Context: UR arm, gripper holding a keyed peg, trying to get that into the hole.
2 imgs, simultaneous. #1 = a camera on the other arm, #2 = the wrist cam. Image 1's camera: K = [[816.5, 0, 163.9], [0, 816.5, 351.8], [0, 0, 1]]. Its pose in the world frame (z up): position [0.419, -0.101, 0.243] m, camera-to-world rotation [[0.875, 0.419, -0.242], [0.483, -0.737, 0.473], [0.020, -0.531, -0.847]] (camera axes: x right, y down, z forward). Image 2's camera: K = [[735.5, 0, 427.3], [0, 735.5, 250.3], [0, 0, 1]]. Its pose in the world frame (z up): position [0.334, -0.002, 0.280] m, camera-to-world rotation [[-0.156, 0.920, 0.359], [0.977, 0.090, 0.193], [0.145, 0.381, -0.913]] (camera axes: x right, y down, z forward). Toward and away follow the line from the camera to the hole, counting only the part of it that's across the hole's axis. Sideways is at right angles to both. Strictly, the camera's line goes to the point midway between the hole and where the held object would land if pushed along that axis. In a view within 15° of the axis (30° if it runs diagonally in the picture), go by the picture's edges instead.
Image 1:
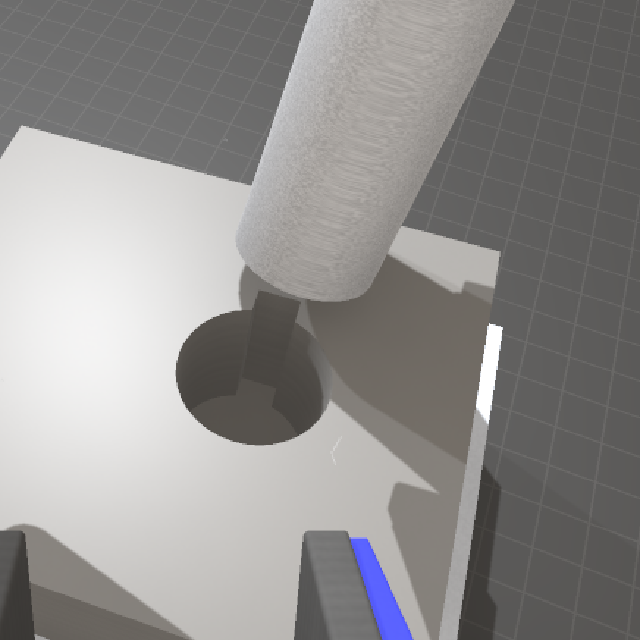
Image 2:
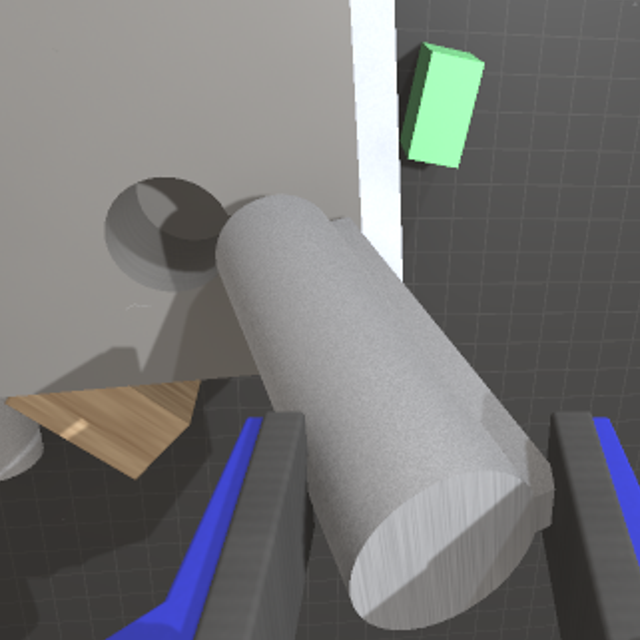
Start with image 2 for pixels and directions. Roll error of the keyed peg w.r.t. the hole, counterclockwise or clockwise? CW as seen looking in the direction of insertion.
Counterclockwise
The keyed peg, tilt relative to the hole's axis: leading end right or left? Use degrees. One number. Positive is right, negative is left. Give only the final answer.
-17
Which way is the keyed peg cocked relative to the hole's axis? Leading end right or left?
Left
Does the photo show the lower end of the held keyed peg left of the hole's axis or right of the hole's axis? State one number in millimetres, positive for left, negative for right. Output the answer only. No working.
-23
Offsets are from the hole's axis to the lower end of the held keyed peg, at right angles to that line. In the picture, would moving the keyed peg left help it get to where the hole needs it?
Yes
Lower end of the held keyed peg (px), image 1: [305, 253]
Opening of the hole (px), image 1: [254, 374]
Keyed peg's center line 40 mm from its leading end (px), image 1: [391, 45]
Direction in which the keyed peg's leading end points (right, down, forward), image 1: [-0.21, 0.70, 0.69]
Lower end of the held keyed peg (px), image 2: [276, 250]
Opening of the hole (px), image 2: [169, 236]
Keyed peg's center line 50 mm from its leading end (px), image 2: [350, 380]
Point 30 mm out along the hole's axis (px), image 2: [141, 293]
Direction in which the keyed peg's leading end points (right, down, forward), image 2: [-0.41, -0.44, 0.80]
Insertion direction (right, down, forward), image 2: [-0.15, -0.38, 0.91]
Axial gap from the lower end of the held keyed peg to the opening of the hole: 7 mm
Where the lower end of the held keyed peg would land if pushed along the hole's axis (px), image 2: [277, 238]
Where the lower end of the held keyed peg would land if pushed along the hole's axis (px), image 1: [299, 276]
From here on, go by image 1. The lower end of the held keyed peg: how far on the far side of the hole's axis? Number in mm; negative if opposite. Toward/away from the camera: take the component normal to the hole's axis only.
24
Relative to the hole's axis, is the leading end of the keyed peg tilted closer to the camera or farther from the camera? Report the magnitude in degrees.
Closer, 16 degrees
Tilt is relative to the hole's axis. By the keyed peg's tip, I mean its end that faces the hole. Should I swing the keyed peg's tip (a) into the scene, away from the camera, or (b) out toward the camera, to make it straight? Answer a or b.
a
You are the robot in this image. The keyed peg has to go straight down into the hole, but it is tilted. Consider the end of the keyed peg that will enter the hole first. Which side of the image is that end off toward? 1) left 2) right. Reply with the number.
1
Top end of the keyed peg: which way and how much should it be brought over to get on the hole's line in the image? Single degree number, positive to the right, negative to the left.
-7°
